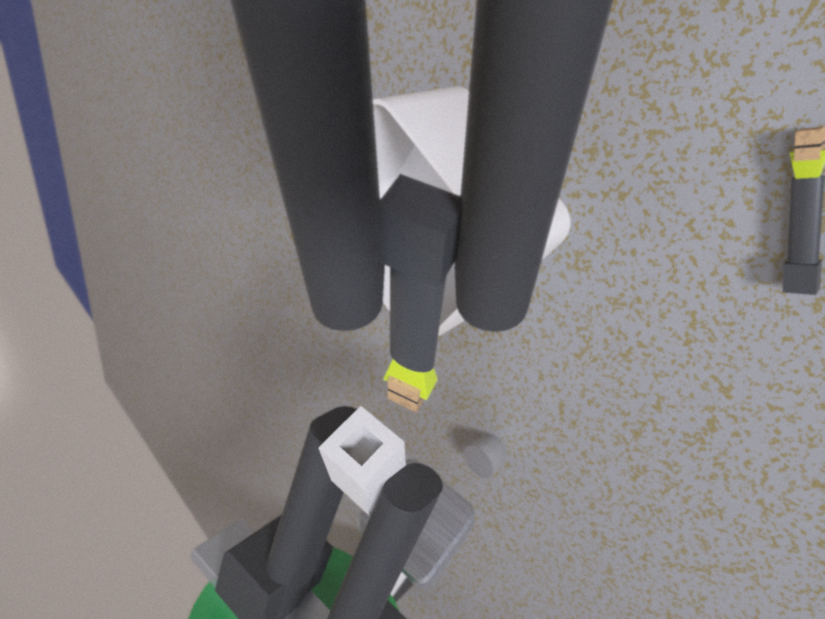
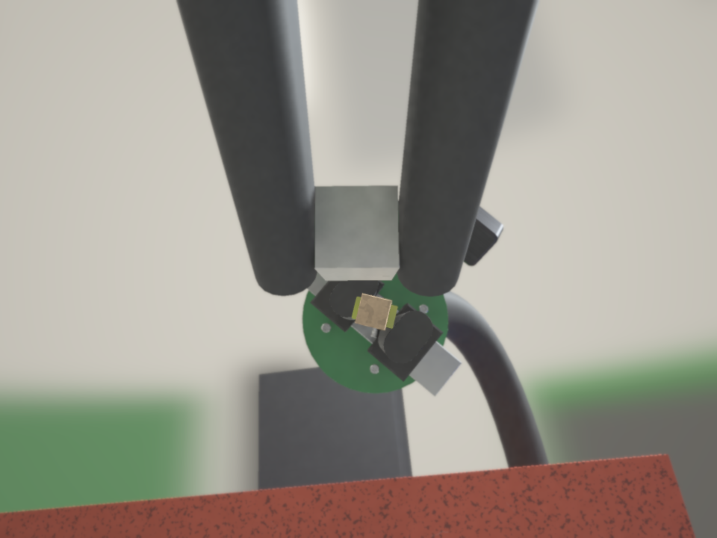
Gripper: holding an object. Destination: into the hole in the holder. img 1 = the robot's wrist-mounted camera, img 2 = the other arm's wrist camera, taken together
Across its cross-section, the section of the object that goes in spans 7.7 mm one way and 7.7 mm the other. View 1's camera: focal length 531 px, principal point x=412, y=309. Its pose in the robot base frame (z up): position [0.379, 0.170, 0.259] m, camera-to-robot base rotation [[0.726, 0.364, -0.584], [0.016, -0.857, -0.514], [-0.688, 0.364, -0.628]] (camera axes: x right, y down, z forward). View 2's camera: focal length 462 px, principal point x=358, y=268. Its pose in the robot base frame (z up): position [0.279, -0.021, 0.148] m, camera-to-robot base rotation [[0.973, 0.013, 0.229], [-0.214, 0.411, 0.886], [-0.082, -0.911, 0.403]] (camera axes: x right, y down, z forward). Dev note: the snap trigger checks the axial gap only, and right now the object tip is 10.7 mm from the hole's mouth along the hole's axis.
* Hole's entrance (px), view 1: x=361, y=444
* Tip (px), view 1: x=409, y=393
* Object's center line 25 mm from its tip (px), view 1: x=412, y=341
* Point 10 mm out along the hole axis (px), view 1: x=357, y=428
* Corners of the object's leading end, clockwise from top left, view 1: x=402, y=374, x=430, y=387, x=416, y=413, x=388, y=399
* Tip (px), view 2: x=373, y=311
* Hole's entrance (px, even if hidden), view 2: x=358, y=247
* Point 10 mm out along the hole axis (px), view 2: x=358, y=254
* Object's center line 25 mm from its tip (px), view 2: x=376, y=313
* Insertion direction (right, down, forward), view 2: [-0.01, -0.12, -0.99]
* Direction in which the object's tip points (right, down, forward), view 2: [-0.07, -0.11, -0.99]
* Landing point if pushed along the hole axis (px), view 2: x=374, y=310
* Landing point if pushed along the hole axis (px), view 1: x=410, y=412
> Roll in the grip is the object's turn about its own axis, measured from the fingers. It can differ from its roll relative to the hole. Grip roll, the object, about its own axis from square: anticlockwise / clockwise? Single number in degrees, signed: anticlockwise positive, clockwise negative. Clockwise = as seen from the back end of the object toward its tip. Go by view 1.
-26
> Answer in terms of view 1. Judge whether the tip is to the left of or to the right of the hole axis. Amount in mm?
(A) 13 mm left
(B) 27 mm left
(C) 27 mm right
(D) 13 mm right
D
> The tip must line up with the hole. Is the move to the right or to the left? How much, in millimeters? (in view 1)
13 mm left
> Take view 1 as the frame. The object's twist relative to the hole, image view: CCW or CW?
CCW
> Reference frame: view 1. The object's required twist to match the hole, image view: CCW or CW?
CW
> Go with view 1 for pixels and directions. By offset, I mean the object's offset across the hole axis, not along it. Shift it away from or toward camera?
Toward
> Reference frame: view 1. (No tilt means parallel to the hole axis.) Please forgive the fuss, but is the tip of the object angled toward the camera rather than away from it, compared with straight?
No
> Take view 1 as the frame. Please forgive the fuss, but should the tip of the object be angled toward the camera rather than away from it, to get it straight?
Yes
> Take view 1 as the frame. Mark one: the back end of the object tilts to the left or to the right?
right
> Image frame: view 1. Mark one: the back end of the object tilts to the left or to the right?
right
